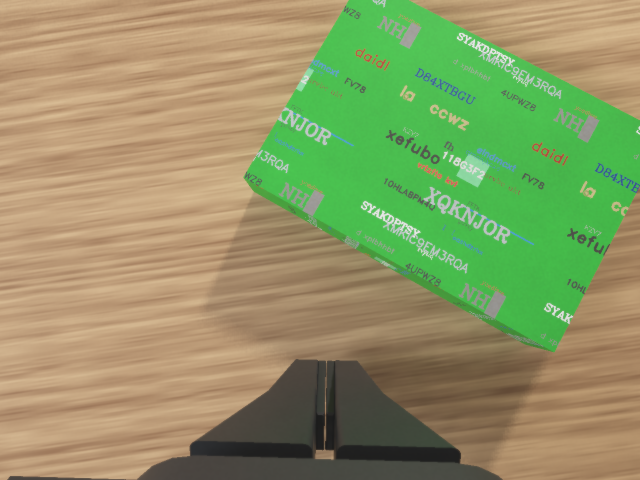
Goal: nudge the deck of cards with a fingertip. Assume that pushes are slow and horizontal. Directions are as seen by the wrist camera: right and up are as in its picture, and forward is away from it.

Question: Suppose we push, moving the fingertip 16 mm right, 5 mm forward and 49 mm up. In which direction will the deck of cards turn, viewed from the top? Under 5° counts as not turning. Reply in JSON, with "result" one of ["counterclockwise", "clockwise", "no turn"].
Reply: {"result": "clockwise"}

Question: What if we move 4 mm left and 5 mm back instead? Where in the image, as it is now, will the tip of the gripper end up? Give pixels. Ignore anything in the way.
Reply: (313, 382)

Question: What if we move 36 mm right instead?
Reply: (453, 376)

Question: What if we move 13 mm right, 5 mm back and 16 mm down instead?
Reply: (374, 441)
